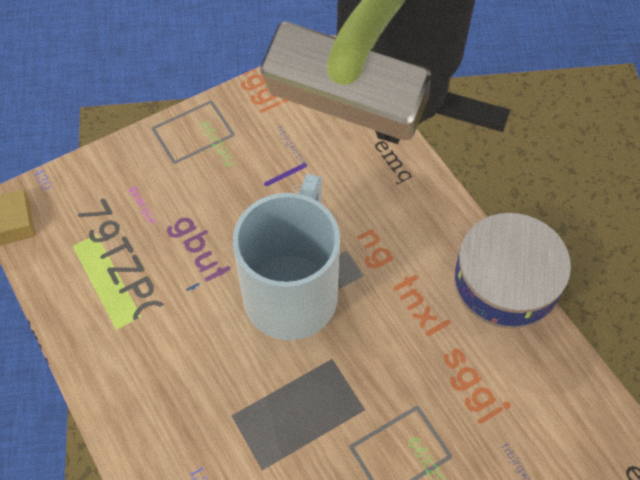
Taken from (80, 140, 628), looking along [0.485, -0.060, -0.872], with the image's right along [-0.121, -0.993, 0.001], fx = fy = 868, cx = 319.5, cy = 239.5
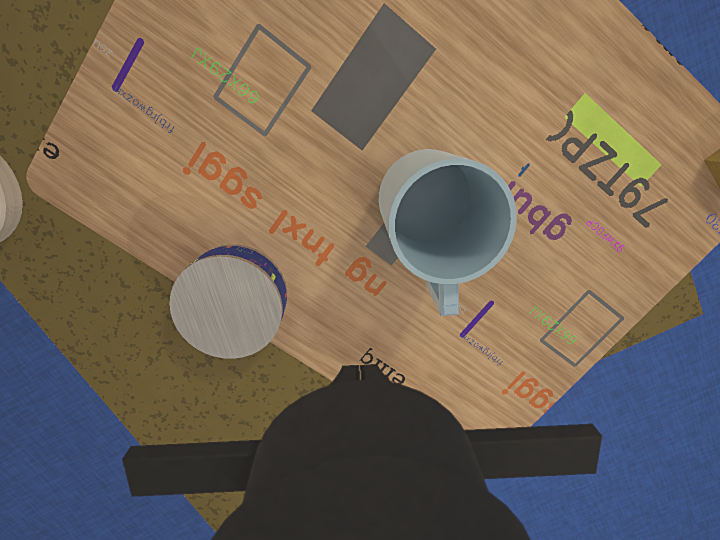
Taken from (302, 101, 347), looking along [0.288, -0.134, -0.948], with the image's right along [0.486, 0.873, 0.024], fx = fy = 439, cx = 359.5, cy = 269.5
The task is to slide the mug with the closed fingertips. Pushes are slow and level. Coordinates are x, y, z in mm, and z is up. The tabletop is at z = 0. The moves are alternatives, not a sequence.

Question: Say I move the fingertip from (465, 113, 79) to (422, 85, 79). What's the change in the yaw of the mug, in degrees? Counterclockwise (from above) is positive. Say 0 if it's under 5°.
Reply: -20

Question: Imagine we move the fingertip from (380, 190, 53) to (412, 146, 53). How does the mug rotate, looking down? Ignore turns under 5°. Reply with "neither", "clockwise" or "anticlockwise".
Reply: clockwise
